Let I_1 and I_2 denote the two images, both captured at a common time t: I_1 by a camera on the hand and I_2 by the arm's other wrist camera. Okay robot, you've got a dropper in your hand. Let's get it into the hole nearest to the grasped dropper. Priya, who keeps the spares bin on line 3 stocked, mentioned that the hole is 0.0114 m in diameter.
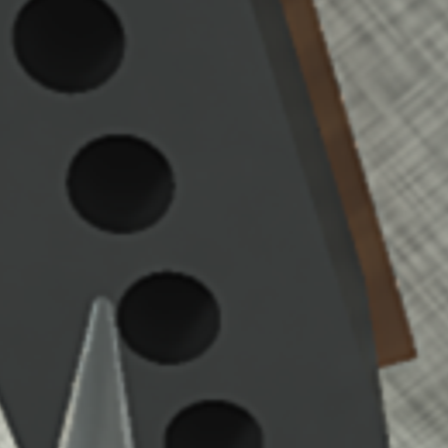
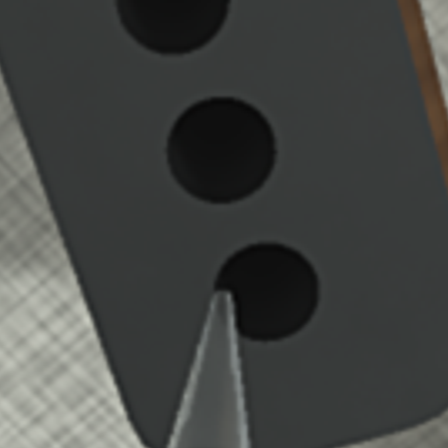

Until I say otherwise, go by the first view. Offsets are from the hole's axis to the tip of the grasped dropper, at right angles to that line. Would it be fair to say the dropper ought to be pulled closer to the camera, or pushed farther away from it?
pushed
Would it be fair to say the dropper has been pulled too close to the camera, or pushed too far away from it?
pulled
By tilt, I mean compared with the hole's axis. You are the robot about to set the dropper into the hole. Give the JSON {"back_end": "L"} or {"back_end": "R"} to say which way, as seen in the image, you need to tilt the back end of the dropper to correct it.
{"back_end": "L"}
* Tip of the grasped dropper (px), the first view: (102, 305)
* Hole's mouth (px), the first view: (120, 184)
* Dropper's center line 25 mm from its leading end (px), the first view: (97, 435)
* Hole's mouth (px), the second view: (221, 150)
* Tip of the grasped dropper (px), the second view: (222, 298)
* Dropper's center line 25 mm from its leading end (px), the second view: (211, 424)
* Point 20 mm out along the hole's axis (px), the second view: (223, 216)
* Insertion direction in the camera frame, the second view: [0.03, -0.48, 0.88]
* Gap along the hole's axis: 35.6 mm
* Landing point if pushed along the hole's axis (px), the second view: (219, 170)
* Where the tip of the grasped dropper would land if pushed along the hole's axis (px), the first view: (122, 166)
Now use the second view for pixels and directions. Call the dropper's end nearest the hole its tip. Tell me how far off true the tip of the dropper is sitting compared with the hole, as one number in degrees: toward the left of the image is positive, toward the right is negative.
-2°
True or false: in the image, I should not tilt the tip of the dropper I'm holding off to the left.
False
